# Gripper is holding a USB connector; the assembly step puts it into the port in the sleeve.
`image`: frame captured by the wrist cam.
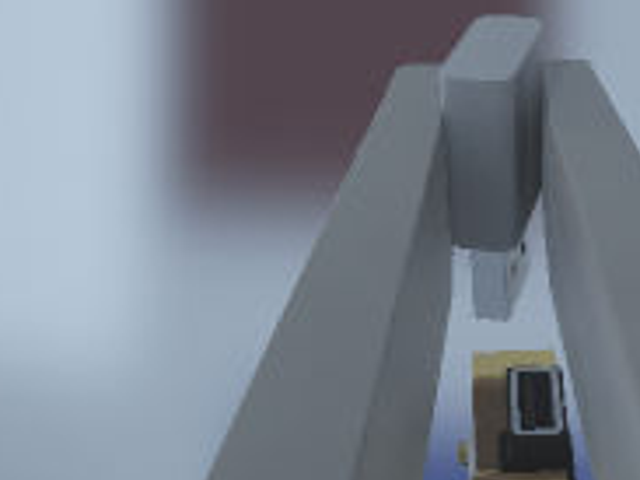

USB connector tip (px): (502, 293)
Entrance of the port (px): (535, 400)
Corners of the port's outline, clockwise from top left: (516, 372), (550, 370), (556, 429), (519, 430)
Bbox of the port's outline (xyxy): [516, 370, 556, 430]
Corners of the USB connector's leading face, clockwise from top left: (496, 265), (530, 269), (508, 323), (472, 319)
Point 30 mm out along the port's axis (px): (533, 208)
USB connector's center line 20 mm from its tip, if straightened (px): (497, 153)
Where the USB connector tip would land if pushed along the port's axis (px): (505, 398)
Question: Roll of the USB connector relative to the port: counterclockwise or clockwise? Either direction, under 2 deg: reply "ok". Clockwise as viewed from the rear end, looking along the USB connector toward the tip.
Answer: Clockwise
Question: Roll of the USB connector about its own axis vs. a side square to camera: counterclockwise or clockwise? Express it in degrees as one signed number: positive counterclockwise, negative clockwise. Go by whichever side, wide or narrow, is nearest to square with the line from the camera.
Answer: -15
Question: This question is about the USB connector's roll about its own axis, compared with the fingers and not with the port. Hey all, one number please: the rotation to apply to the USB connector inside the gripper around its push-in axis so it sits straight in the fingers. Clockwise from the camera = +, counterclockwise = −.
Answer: -15°
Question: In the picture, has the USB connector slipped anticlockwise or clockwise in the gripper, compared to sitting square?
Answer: clockwise
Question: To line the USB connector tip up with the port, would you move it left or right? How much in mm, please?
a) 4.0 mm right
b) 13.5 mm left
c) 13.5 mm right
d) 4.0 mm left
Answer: a
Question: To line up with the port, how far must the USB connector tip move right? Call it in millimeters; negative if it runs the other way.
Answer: 4.0
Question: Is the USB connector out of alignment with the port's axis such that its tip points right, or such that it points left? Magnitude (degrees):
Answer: 0 deg
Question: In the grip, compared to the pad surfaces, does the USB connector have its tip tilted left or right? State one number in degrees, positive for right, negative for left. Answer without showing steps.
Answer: 0
